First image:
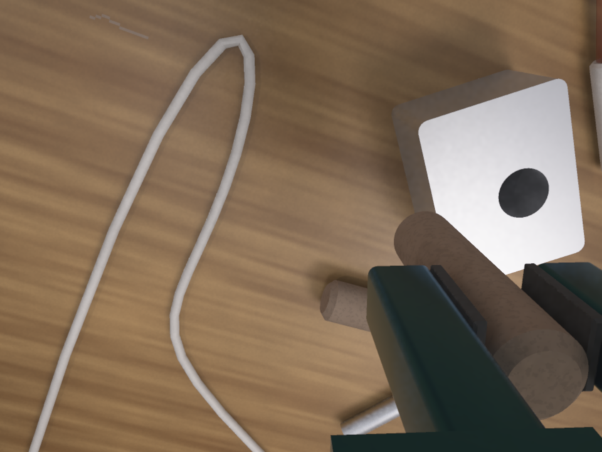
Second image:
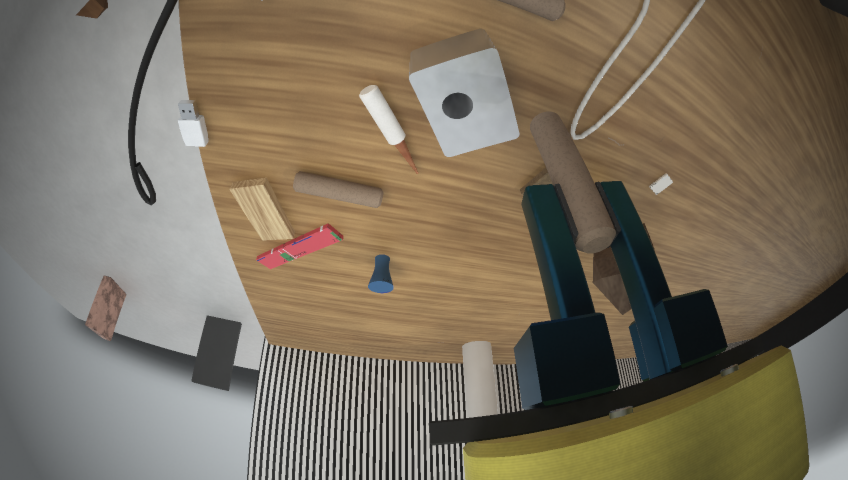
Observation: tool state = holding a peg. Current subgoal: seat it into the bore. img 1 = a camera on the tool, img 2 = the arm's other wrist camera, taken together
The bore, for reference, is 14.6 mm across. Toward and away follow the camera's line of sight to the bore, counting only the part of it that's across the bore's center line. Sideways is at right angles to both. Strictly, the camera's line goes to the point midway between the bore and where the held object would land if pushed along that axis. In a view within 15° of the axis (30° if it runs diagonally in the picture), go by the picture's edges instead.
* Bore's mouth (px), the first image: (523, 193)
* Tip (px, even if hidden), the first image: (421, 237)
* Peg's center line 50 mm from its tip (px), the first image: (507, 342)
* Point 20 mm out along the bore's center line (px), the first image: (562, 217)
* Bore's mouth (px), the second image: (457, 106)
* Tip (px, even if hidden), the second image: (544, 122)
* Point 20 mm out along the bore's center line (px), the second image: (462, 129)
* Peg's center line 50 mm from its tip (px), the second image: (587, 216)
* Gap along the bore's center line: 20.5 mm
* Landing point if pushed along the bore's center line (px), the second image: (531, 98)
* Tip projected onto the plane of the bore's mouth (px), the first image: (399, 209)
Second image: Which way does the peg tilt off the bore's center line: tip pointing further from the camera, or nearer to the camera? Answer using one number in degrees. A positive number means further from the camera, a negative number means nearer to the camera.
-4
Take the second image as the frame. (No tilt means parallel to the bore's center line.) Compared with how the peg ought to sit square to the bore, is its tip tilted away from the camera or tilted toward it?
Toward it
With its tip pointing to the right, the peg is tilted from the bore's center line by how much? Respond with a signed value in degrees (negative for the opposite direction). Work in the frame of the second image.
-1
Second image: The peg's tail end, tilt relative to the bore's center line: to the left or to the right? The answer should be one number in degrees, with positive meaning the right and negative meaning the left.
1
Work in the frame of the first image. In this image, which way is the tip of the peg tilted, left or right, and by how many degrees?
Right, 2 degrees
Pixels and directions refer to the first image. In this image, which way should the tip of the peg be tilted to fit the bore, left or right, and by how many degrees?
Left, 2 degrees
